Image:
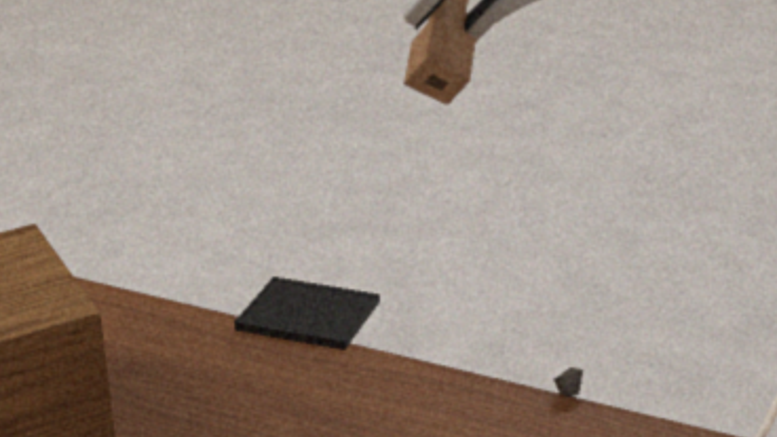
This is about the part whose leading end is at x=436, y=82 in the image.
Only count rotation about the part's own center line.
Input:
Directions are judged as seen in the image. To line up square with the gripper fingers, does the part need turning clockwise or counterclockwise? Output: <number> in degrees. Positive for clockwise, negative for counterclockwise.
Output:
+2
